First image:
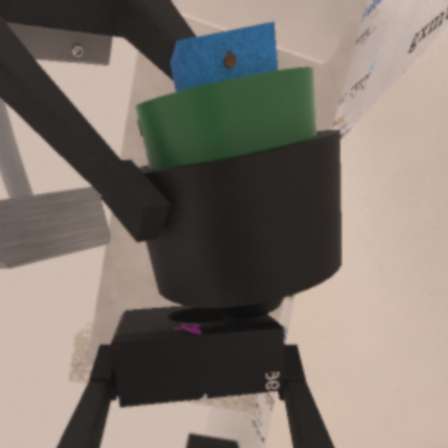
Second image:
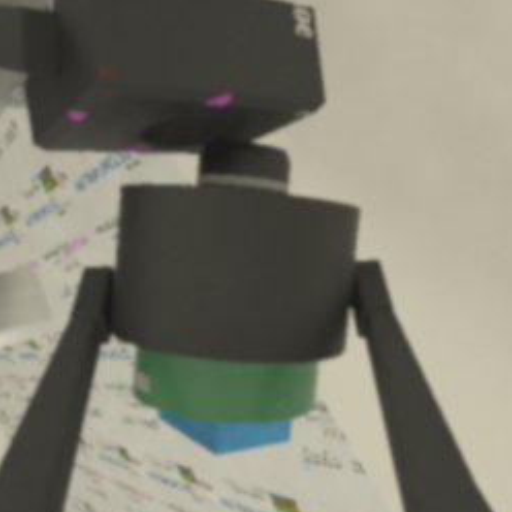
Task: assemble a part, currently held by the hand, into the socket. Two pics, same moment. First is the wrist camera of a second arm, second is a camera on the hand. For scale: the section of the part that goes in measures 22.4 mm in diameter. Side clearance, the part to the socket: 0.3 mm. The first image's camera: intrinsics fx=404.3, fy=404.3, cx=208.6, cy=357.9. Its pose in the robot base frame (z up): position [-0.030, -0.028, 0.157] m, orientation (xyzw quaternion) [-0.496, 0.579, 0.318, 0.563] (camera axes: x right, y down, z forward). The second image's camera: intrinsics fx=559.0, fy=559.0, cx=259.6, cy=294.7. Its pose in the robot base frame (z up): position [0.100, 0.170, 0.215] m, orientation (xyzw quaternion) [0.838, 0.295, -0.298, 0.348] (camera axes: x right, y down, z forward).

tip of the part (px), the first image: [251, 304]
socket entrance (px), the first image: [203, 313]
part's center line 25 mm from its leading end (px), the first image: [241, 228]
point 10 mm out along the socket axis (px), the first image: [201, 283]
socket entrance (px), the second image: [194, 132]
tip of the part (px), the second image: [246, 148]
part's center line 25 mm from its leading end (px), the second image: [237, 252]
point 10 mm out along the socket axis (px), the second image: [200, 178]
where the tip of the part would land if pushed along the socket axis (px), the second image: [244, 138]
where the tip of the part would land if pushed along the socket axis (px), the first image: [251, 311]

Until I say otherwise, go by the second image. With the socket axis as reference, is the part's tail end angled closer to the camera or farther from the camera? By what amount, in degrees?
4 degrees farther

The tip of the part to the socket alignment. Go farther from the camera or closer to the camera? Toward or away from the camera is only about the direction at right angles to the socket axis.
closer

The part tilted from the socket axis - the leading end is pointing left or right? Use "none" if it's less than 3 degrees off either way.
right

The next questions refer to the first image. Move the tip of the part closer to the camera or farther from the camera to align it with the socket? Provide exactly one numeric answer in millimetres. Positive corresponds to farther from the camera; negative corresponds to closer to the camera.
0.3

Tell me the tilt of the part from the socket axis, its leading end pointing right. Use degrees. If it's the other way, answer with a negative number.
7

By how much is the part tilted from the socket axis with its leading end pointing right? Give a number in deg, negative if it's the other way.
7
